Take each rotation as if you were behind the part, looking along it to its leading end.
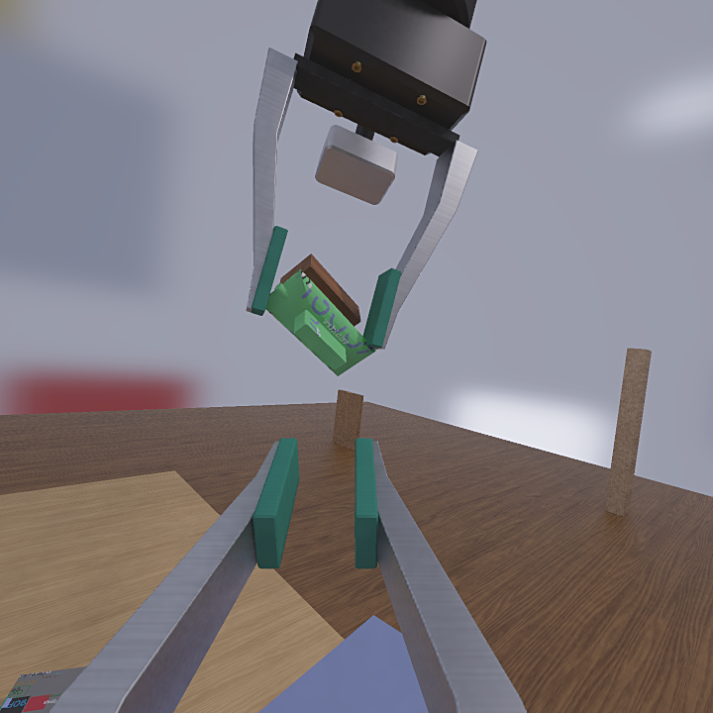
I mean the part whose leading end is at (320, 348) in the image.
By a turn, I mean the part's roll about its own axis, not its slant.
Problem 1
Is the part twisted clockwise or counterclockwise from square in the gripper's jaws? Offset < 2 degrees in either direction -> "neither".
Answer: counterclockwise
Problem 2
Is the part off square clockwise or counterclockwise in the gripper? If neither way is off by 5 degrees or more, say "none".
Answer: counterclockwise
